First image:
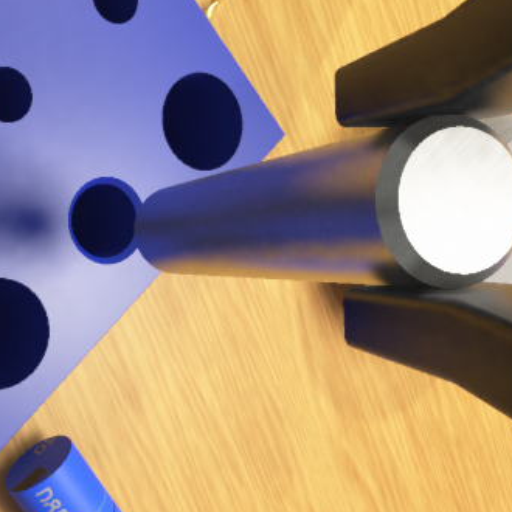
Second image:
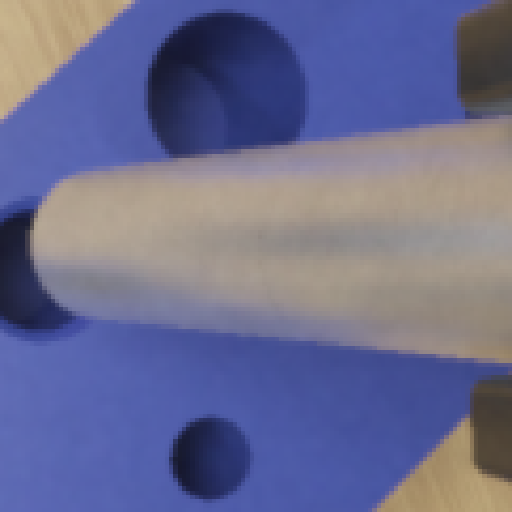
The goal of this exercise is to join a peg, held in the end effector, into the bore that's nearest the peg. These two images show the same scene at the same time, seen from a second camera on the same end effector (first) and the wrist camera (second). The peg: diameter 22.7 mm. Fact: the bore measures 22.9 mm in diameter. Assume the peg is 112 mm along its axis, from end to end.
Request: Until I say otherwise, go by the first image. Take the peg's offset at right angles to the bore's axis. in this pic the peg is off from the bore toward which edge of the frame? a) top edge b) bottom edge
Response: b
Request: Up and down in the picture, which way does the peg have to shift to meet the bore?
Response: Up
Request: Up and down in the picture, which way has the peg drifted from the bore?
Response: Down
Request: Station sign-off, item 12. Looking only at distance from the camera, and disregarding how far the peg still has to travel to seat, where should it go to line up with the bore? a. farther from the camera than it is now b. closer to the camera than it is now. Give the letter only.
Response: a
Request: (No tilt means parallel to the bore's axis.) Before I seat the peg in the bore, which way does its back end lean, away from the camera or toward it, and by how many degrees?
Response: Toward the camera, by 14 degrees.
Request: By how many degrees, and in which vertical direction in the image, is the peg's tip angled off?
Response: 2° down
